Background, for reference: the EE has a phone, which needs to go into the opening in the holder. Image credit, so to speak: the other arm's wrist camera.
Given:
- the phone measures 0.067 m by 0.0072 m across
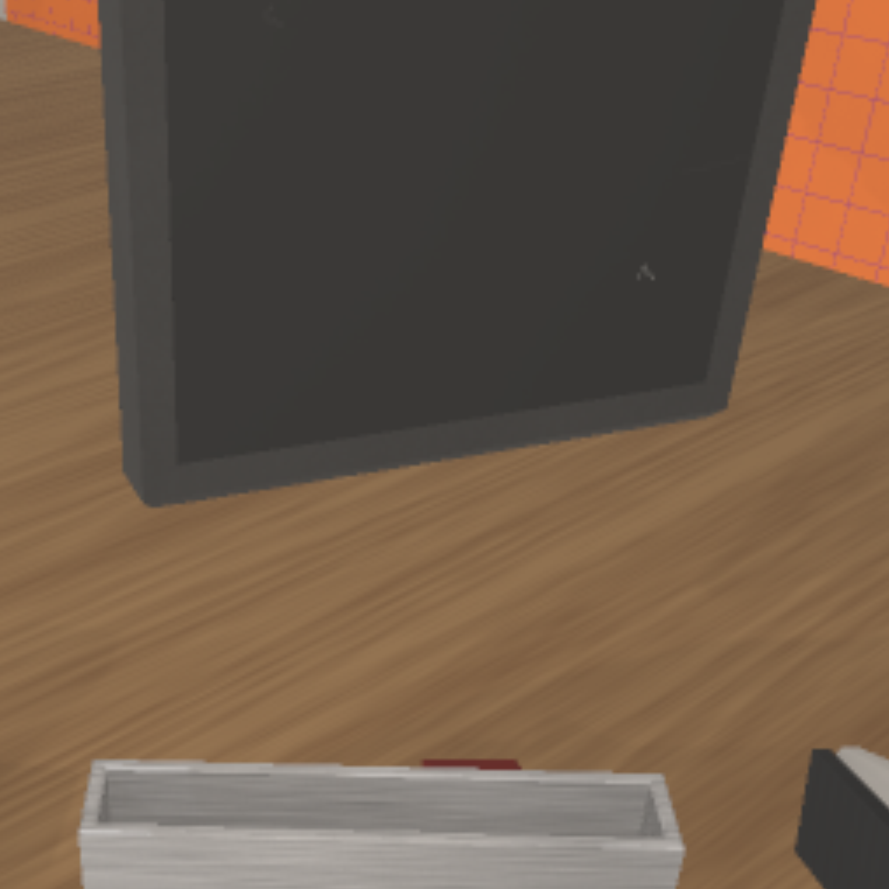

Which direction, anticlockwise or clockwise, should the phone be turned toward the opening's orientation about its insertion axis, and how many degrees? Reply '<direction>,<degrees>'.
clockwise,22
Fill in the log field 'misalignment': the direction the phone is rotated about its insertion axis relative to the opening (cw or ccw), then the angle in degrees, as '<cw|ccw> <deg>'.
ccw 22
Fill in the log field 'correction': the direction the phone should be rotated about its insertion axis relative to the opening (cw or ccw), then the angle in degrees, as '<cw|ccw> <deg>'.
cw 22
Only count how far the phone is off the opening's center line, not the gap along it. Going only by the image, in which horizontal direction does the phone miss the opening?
Rightward
